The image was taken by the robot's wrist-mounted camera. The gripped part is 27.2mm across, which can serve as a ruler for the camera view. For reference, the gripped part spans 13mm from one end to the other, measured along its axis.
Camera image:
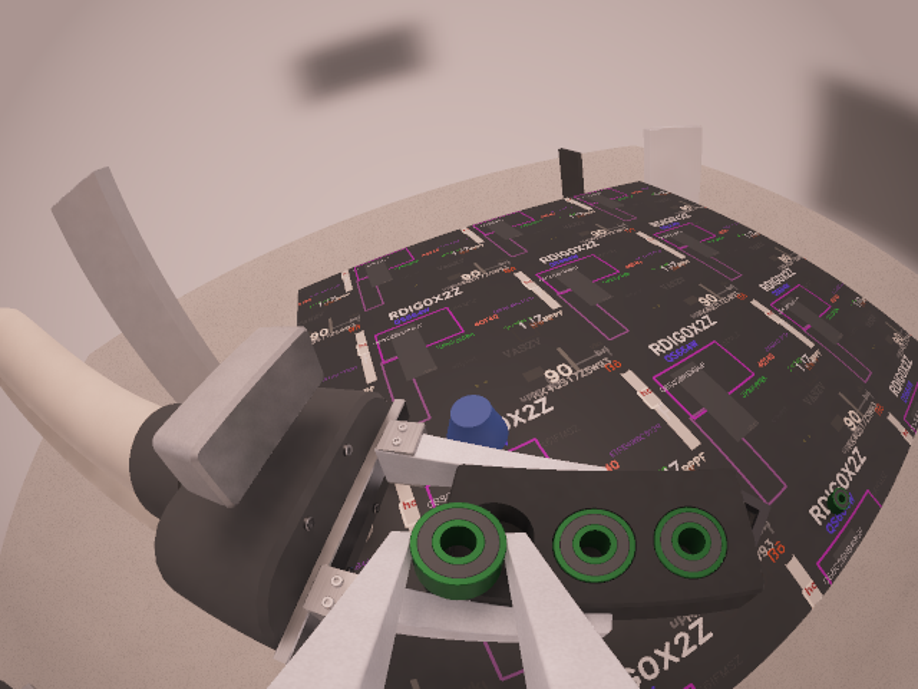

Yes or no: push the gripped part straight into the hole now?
No. Tilt the gripped part's back end 7.0° left, pivoting on its leading end. Shift the gripped part 11 mm right and 7 mm away from the camera. Then push it straight in.
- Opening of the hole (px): (491, 537)
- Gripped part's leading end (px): (458, 559)
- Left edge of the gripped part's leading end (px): (413, 564)
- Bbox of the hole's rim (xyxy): [448, 502, 534, 576]
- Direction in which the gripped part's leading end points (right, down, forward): [0.00, 0.83, 0.56]
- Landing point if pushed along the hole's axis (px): (459, 563)
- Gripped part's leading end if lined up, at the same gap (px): (490, 533)
